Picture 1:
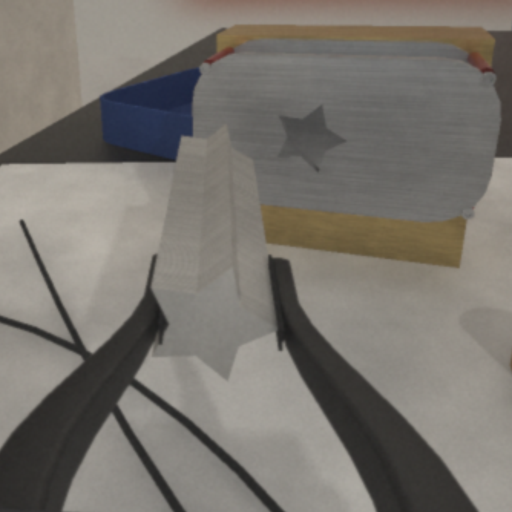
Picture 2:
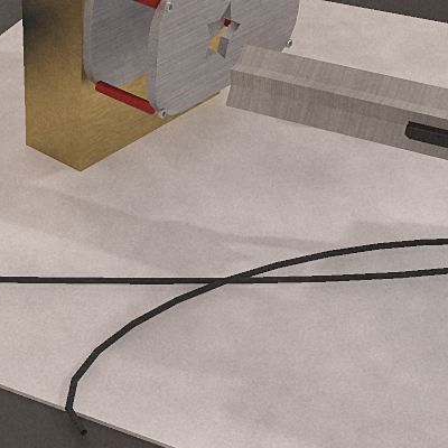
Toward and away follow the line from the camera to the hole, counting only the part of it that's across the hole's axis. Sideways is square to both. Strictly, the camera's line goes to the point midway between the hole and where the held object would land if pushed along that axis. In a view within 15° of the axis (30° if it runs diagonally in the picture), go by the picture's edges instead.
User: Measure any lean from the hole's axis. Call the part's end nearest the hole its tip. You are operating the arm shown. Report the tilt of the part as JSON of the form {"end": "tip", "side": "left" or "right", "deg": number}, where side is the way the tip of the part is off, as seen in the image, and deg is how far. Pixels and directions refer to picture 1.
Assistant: {"end": "tip", "side": "left", "deg": 13}
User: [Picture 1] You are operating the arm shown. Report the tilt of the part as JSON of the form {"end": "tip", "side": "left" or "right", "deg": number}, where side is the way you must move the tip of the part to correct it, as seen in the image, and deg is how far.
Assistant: {"end": "tip", "side": "right", "deg": 13}
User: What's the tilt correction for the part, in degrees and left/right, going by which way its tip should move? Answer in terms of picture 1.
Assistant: 13° right
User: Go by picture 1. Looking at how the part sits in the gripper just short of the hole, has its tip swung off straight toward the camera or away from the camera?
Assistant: Its tip has swung 7° away from the camera.
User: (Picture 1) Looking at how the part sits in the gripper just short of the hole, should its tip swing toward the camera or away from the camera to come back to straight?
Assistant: Its tip should swing 7° toward the camera.
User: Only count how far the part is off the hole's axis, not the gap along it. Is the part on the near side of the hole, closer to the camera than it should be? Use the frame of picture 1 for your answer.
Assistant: No
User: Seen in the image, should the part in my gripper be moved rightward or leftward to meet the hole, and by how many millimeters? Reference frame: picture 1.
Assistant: Rightward, 24 mm
